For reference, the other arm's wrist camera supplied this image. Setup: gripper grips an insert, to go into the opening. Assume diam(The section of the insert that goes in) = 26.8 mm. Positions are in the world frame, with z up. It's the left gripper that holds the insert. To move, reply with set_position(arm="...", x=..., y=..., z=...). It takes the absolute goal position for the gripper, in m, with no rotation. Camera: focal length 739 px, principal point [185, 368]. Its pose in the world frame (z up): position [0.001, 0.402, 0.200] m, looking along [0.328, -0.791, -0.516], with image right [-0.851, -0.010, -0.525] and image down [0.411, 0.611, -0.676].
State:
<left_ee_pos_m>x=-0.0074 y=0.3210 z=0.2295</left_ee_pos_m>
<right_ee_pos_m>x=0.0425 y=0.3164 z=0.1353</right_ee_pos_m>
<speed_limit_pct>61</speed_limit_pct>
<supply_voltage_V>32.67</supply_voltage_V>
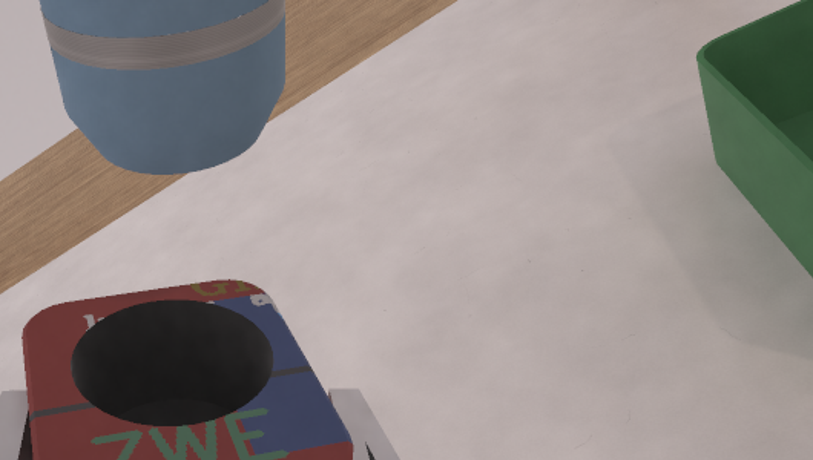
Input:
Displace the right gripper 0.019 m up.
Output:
set_position(arm="right", x=0.0425, y=0.3164, z=0.1543)
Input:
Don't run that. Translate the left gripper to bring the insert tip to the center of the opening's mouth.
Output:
set_position(arm="left", x=0.0096, y=0.3278, z=0.2039)
